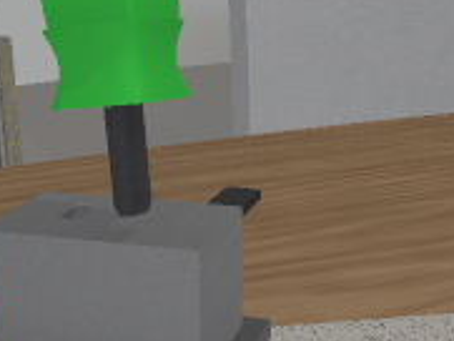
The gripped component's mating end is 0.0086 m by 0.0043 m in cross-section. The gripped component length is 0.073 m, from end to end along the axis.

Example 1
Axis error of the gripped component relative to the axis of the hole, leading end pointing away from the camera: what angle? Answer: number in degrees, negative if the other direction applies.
-10
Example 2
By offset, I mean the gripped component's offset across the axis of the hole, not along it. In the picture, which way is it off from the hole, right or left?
right
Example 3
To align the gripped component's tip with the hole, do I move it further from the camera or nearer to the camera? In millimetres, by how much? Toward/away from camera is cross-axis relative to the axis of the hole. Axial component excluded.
18 mm further
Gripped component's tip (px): (134, 213)
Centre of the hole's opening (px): (76, 211)
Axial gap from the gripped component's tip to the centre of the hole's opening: 5 mm
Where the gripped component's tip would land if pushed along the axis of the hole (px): (135, 240)
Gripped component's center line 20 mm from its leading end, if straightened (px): (127, 95)
